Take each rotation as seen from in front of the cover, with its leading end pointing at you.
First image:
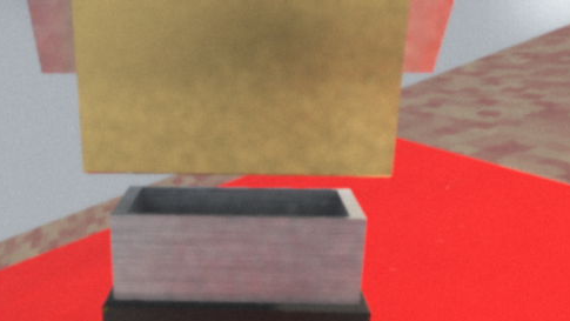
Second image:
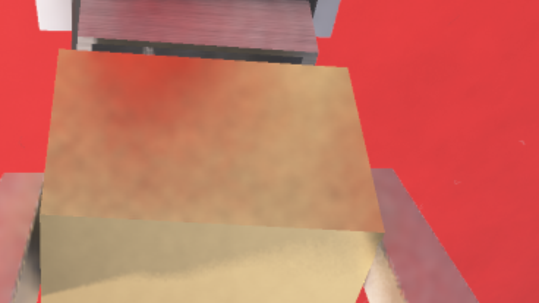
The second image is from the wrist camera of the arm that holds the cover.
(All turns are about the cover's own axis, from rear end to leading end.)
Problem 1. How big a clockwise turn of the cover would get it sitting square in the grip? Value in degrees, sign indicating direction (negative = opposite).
6
